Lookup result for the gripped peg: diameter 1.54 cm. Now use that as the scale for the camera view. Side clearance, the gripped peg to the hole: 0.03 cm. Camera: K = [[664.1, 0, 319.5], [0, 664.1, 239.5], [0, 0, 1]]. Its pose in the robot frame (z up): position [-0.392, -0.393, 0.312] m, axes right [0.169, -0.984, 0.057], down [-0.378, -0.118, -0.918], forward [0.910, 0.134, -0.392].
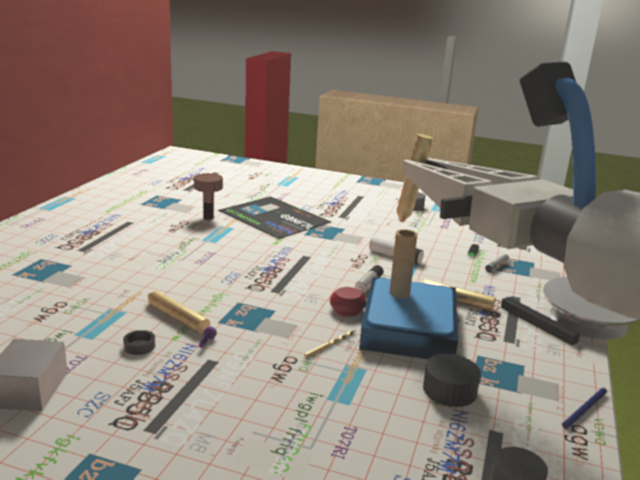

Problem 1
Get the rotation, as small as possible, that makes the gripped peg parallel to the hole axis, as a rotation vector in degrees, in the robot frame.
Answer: [-9, -6, 0]

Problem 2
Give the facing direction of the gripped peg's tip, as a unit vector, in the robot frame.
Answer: [-0.11, 0.15, -0.98]

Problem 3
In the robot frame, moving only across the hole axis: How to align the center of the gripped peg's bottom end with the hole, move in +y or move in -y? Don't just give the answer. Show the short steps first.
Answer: Move right ≈ 6.3 mm, along [0.01, -1.00, 0.00]
Move away from the camera ≈ -7.6 mm, along [1.00, 0.01, 0.00]
y: 6.3 × -1.0 + -7.6 × 0.01 = -6.4 mm
Answer: -y

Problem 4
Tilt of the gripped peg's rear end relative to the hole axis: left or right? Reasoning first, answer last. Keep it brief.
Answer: Tip at (401, 222)
50 mm back along its center line: (415, 171)
If it were straight, that would be at (406, 171)
The difference has a component of 8.3 px right
At about 1.09 px/mm, that's 8.3 / 1.09 = 7.6 mm
Its rear end leans asin(7.6 / 50) = 9° that way, so its tip points left
Answer: right

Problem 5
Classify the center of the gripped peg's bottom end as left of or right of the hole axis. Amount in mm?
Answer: left, 6.3 mm

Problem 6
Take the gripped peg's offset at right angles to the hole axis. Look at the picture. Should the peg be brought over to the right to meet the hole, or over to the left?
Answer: right

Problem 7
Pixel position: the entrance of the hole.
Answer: (406, 233)

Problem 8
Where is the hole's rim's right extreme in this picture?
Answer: (415, 234)

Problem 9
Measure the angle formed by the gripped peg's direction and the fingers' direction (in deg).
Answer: 87°

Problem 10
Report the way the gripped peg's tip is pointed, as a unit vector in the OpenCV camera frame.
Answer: [-0.22, 0.92, 0.31]

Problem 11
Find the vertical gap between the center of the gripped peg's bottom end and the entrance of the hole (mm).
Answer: 7.7 mm

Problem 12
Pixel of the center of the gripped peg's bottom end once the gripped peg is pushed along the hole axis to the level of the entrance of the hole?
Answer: (400, 229)

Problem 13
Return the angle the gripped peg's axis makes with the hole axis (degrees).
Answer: 11°
